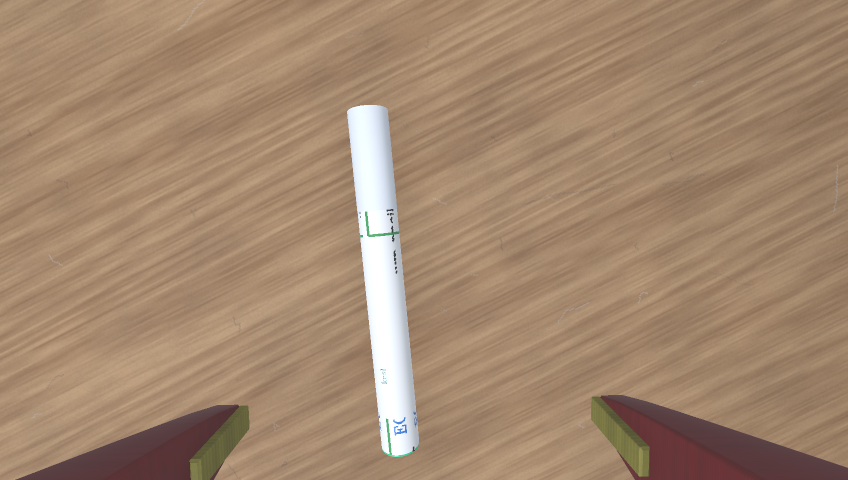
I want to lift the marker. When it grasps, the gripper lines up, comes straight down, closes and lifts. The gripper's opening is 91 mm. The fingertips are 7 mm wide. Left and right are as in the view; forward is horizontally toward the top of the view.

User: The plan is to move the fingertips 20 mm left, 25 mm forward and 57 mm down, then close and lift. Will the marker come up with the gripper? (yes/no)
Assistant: yes

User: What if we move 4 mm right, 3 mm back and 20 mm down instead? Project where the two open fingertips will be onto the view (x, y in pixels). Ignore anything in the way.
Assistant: (291, 391) and (573, 384)

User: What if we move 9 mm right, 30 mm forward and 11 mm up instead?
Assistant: (263, 315) and (654, 306)
